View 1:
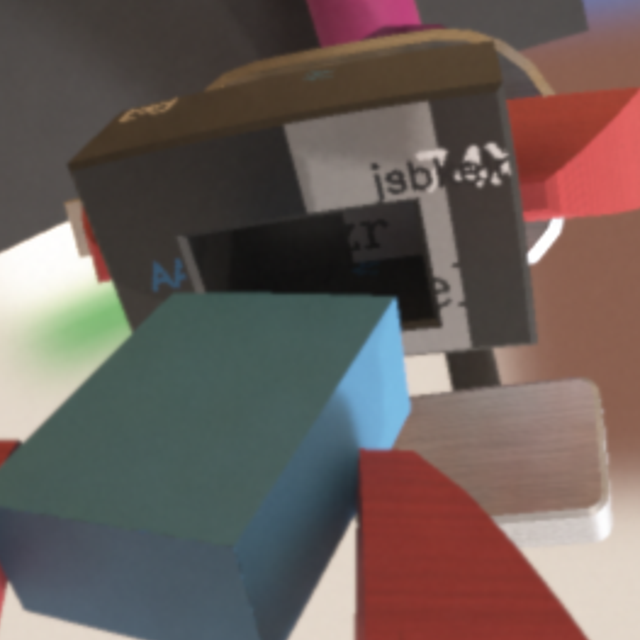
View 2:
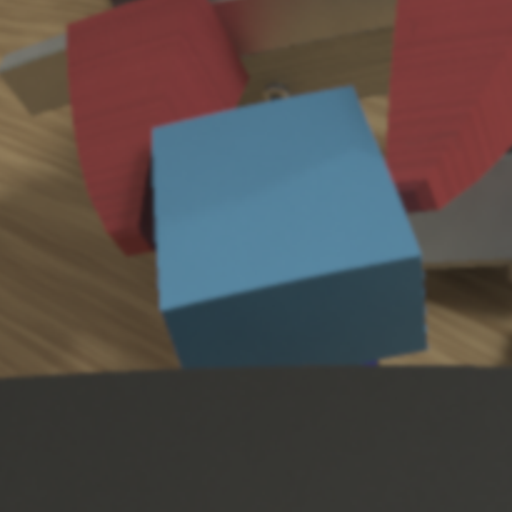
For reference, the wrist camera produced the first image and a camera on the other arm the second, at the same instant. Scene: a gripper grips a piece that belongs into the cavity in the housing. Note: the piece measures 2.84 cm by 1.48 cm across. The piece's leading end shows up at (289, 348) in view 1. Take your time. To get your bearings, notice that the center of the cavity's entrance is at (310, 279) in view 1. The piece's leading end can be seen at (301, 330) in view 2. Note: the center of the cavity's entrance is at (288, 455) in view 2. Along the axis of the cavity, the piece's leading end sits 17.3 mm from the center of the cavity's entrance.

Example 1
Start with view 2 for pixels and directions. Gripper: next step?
Tilt the piece's tail end 12° right and 5° towards the camera, pivoting on its leading end. Turn it 3° counterclockwise, as seen from its tail end. Then push it straight in.
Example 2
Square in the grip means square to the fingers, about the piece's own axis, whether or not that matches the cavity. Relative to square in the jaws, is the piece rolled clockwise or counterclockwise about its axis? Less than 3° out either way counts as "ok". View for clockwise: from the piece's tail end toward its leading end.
Counterclockwise
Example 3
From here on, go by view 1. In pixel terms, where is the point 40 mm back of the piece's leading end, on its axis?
(114, 580)
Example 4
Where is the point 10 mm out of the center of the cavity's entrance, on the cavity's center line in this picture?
(299, 316)
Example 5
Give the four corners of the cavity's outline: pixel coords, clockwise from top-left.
(184, 240), (413, 204), (435, 322), (220, 347)
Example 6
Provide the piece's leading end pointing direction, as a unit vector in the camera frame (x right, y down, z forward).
[0.44, -0.63, 0.65]
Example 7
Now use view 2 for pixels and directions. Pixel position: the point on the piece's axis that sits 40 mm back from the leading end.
(261, 149)
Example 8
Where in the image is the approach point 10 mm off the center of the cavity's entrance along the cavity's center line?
(296, 380)
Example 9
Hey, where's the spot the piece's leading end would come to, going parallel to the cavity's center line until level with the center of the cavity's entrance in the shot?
(287, 454)
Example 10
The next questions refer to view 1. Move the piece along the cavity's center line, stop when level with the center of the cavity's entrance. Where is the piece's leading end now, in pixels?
(310, 280)
